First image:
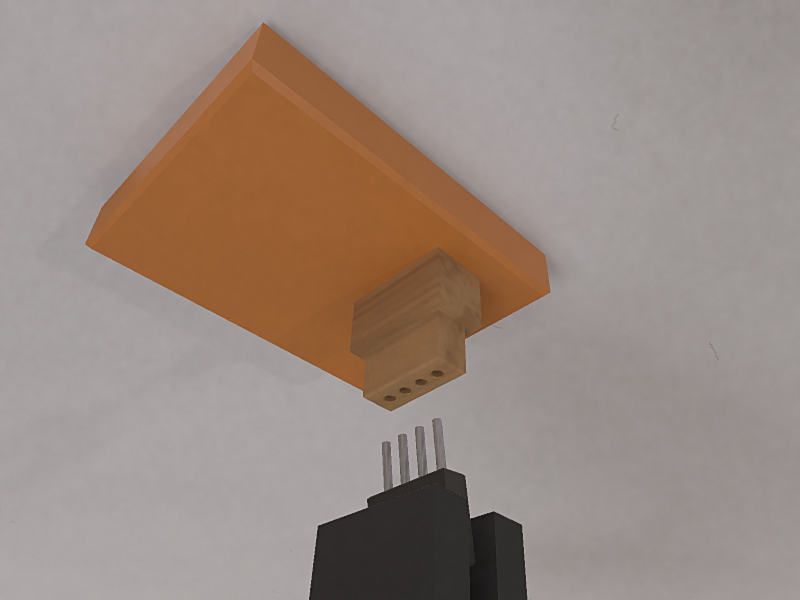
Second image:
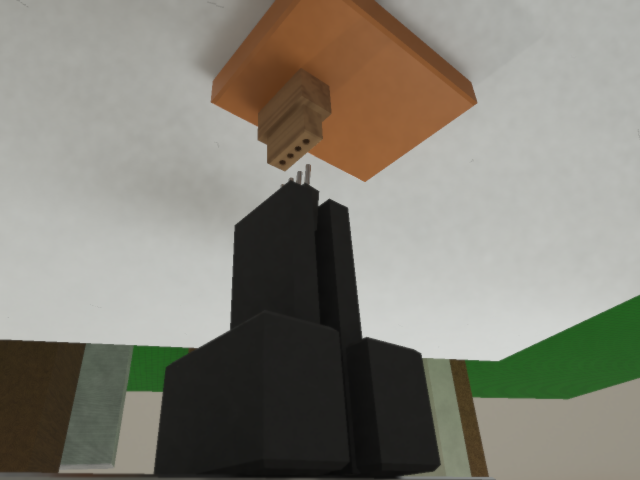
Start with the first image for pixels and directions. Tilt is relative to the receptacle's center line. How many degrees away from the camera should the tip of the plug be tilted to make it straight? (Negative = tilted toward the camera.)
5°
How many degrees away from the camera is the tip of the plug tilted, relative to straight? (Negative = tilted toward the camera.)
-5°
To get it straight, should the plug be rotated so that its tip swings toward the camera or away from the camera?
Away from the camera
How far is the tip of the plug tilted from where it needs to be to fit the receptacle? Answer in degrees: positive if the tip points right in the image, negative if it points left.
-5°
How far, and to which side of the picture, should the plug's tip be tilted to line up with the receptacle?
5° to the right
